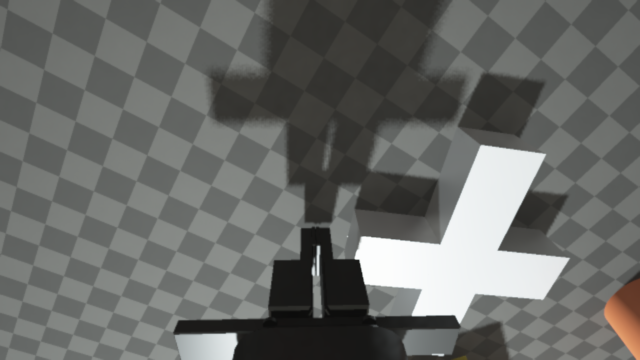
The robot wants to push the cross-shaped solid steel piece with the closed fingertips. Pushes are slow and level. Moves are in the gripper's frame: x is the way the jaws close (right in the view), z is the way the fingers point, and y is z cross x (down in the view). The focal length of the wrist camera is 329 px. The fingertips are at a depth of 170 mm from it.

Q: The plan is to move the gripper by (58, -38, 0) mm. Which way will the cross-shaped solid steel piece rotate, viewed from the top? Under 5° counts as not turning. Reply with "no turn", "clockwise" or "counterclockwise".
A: clockwise
